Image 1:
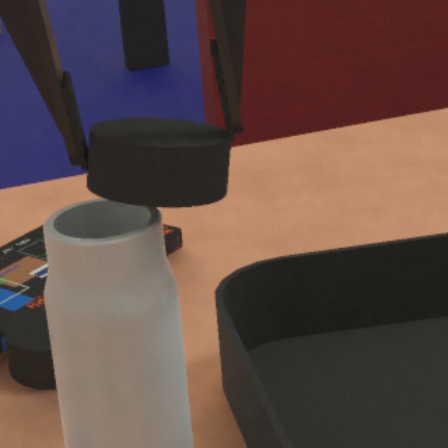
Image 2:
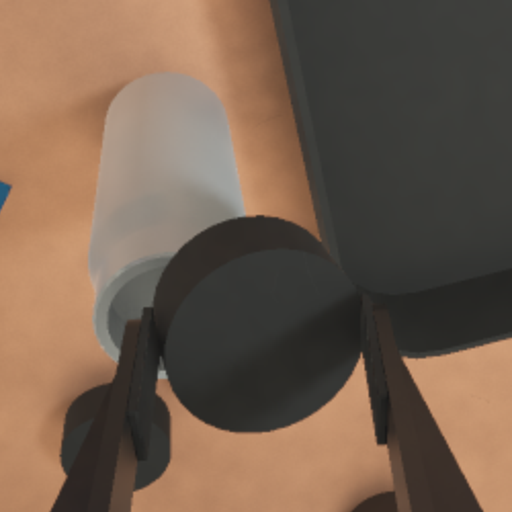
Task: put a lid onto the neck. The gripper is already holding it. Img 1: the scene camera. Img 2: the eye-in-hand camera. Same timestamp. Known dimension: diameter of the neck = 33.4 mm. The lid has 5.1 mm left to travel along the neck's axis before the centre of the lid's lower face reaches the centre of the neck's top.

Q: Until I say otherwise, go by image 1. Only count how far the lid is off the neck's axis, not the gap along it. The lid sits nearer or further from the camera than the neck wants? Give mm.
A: Further, 4.9 mm.
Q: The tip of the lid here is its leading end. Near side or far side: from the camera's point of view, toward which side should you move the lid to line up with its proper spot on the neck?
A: Near side
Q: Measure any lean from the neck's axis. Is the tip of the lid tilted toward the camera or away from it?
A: toward
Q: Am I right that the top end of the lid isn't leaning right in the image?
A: No
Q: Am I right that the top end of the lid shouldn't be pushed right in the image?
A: Yes
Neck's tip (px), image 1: (101, 218)
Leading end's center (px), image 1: (156, 189)
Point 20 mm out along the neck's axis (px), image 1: (93, 152)
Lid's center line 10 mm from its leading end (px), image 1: (158, 154)
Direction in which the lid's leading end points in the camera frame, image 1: [-0.01, 0.96, 0.28]
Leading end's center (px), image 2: (247, 303)
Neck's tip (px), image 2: (173, 320)
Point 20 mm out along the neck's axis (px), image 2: (175, 384)
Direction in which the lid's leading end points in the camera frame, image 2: [-0.30, -0.32, 0.90]
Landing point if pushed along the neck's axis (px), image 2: (245, 288)
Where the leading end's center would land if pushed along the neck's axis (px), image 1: (157, 206)
